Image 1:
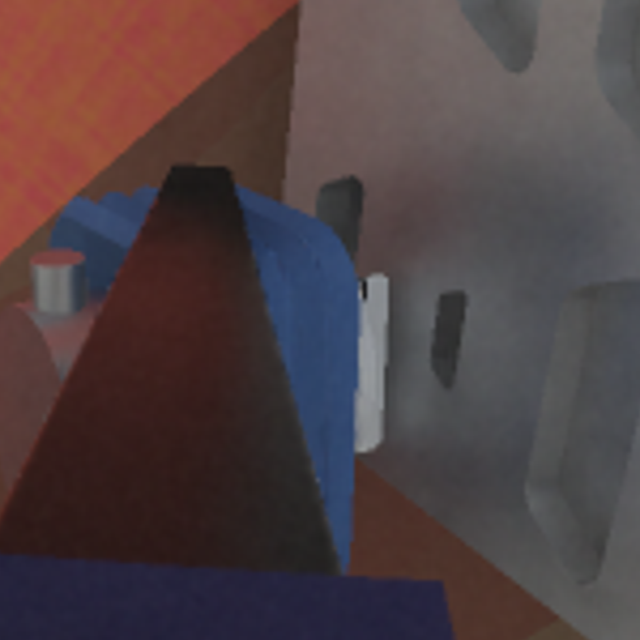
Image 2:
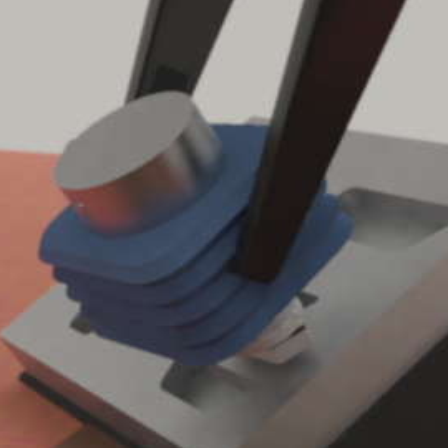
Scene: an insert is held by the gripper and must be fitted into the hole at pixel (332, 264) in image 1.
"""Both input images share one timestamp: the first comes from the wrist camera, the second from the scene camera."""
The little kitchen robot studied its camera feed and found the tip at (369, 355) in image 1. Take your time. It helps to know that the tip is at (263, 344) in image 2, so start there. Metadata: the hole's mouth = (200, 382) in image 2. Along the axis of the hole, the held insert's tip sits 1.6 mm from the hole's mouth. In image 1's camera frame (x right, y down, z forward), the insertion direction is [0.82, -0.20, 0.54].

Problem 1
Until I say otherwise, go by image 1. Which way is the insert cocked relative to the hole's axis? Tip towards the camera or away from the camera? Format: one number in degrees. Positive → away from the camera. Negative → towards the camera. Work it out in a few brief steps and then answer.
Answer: If it were straight, the insert would be seen about 54° from end-on
It's seen about 55° from end-on
Its rear end leans 55 - 54 = 1° away from the camera, so its tip points towards the camera
So: -1
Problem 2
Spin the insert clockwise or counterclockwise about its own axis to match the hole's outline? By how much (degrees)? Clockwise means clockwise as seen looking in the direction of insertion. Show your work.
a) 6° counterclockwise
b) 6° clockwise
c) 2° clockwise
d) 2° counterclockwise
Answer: Across its tip, its midline runs from (366, 432) to (373, 274)
Matched to the hole, that would run from (361, 428) to (378, 277)
So it's rolled about 6° counterclockwise
So: b
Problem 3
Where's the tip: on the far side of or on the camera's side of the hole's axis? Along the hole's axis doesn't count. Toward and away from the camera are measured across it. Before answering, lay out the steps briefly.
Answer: Image 1: tip at (369, 355), hole at (332, 264)
Image 2: tip at (263, 344), hole at (200, 382)
Let g be the gap along the axis, d the offset away from image 1's camera, and s the offset downward in image 1
s ≈ 13.7 mm
In image 1 it looks -2.8 mm out along the axis: 0.82 g + 0.58 d - 0.03 s = -2.8
In image 2 it looks -1.1 mm out along the axis: 0.88 g - 0.34 d - 0.34 s = -1.1
Solving: g = 1.6 mm, d = -6.4 mm
So: Camera's side
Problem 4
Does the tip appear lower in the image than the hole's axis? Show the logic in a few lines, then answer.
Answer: Tip at (369, 355), hole at (332, 264)
Gap along the axis ≈ 1.6 mm
Pushed straight in, it lands at (378, 353)
Its miss has a component of 96.0 px down in the image
Scale that way ≈ 7.0 px/mm
Offset = 96.0 / 7.0 = 13.7 mm
So: Yes
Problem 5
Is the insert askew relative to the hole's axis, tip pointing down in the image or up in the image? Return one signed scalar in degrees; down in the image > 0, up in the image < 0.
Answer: 0
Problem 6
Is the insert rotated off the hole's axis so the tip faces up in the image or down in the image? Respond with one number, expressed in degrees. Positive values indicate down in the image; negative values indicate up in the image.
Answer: 0
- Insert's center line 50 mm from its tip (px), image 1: (41, 437)
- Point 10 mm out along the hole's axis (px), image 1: (275, 275)
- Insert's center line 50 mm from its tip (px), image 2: (125, 145)
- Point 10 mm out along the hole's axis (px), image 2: (174, 345)
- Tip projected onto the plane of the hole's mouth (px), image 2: (267, 350)
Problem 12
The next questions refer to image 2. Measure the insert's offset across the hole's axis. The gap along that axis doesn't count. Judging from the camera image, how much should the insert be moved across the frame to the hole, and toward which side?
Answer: 14.4 mm toward the left
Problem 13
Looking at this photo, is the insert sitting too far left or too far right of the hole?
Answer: It's sitting too far right.
